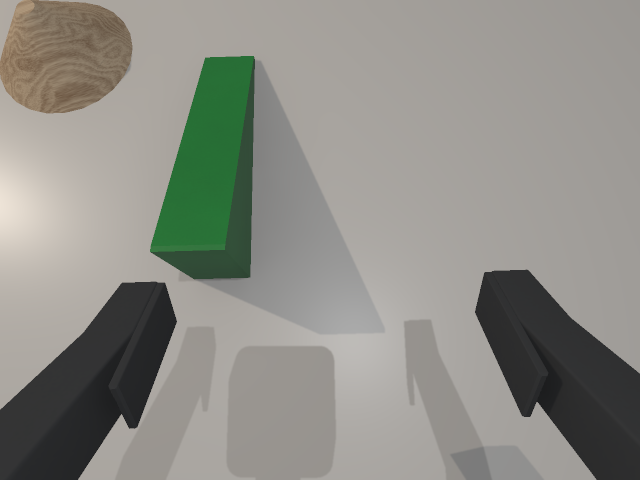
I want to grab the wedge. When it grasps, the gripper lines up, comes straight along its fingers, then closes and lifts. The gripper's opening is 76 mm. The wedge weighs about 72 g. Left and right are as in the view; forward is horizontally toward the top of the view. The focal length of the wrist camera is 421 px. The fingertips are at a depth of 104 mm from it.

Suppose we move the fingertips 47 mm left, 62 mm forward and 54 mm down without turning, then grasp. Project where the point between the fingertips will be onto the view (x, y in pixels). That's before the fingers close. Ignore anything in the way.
(210, 167)

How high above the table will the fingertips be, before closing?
29 mm

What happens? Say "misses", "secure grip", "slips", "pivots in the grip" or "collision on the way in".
secure grip
